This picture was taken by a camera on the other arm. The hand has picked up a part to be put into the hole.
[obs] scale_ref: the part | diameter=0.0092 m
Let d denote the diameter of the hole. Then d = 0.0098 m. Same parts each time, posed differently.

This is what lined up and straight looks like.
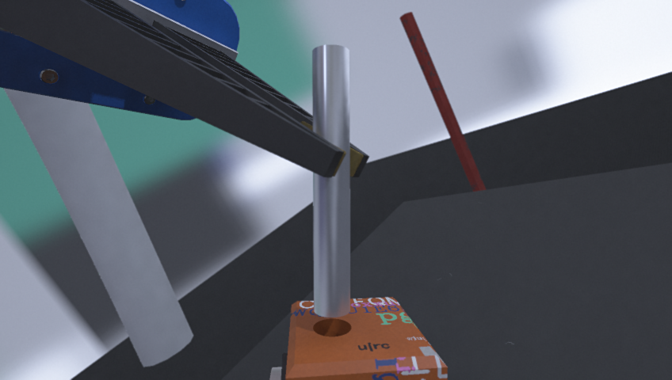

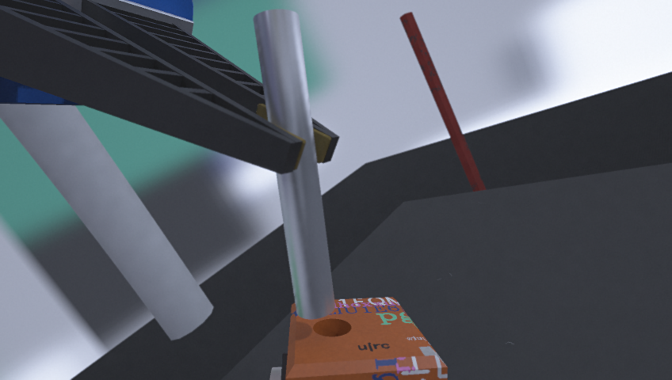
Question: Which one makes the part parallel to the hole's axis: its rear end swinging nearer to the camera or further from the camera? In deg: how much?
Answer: Further, 7°
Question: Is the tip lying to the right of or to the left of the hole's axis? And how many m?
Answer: Left, 0.004 m
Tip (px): (315, 308)
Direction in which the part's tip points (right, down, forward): [0.11, 0.98, 0.17]
